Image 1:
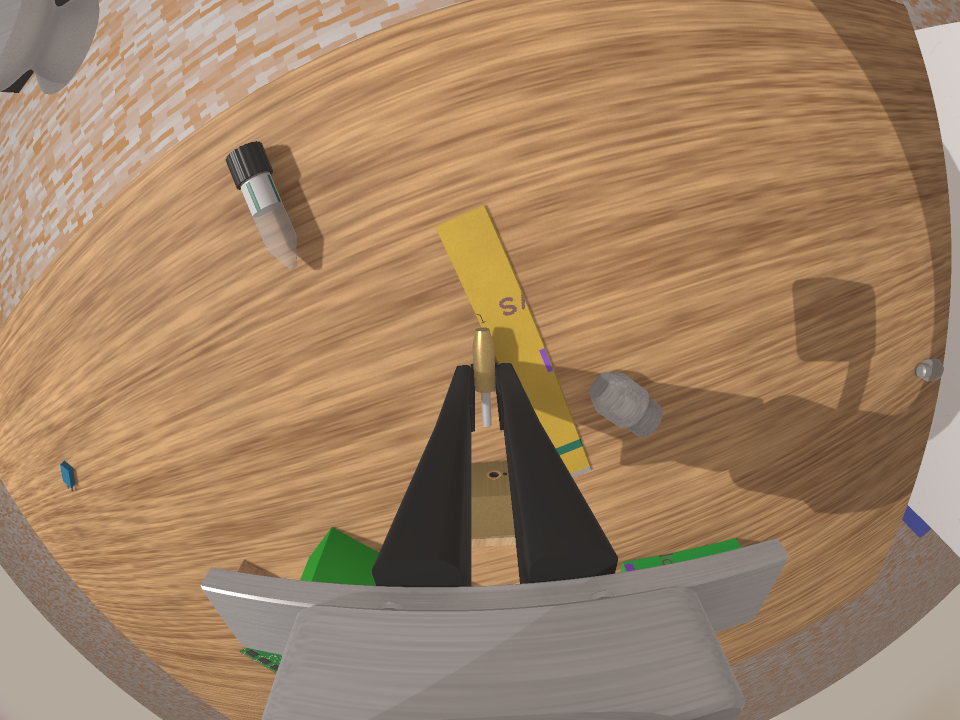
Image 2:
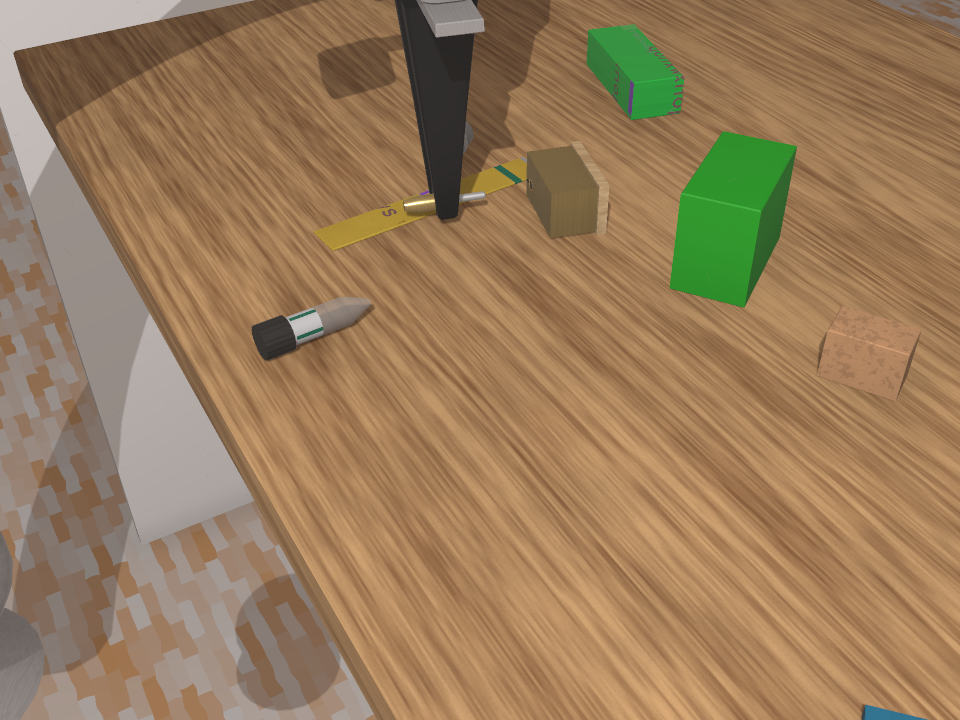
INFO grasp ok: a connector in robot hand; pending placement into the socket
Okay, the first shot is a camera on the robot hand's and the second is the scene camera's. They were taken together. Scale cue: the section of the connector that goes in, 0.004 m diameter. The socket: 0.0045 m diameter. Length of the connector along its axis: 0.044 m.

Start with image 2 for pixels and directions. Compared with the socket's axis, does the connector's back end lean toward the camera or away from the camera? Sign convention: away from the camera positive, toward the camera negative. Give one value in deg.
0
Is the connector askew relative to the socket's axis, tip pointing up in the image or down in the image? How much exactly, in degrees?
0°
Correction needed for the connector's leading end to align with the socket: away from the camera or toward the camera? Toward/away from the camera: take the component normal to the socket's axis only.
away
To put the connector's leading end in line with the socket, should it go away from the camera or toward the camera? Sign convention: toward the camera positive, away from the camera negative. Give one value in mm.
-1.3
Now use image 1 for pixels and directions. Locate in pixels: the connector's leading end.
(487, 426)
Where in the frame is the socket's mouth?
(494, 474)
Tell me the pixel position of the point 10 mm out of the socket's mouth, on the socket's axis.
(493, 457)
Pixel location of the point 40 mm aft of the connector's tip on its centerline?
(482, 338)
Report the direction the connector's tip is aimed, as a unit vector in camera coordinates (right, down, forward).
[0.05, 0.93, 0.37]
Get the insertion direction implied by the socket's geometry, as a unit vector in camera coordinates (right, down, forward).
[0.05, 0.93, 0.37]
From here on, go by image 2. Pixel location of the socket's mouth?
(530, 185)
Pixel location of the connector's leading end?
(484, 194)
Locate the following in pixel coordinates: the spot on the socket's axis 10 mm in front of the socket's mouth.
(512, 187)
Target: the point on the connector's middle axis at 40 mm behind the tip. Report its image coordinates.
(410, 205)
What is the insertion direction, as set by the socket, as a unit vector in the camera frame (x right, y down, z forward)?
[0.97, -0.16, 0.17]
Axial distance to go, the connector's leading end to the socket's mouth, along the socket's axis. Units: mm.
26.0 mm
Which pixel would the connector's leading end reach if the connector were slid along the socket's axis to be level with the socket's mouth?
(531, 188)
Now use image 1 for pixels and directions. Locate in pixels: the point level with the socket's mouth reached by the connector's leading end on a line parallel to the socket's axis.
(489, 474)
